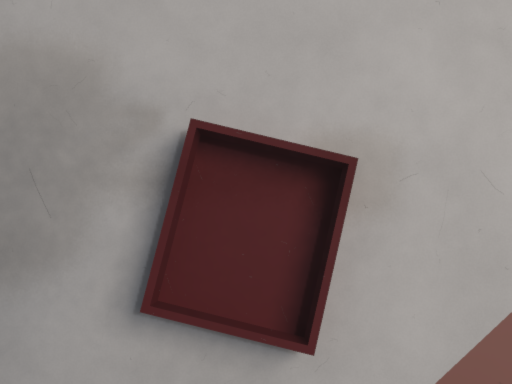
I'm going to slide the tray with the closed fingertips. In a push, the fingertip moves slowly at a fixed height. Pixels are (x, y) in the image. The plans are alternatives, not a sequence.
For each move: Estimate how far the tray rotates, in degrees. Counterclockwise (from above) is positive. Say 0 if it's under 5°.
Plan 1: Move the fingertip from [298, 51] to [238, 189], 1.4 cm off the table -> 11
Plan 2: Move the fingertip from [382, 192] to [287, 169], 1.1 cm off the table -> 22
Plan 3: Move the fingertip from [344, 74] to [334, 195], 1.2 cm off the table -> -16
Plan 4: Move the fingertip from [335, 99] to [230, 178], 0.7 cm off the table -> 20
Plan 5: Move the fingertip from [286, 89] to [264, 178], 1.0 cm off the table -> 0
